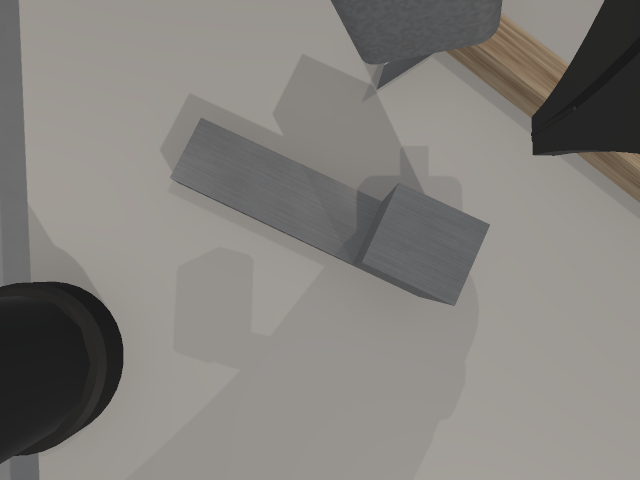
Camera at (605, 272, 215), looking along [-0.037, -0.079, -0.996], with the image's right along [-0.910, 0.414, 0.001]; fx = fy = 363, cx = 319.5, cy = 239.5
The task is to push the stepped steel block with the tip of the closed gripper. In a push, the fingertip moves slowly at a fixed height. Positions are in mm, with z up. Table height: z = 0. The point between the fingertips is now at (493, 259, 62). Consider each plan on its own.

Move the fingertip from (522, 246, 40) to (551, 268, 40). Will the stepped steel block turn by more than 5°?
Yes.

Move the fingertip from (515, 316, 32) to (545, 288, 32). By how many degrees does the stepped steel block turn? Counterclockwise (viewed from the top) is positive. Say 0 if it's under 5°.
0

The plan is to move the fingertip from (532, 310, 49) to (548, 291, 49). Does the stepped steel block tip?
No.

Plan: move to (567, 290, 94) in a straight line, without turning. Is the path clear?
Yes

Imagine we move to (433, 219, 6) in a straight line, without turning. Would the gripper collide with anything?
Yes

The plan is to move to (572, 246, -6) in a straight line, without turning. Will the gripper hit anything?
Yes.

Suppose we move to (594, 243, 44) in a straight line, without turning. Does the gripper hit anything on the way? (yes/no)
yes
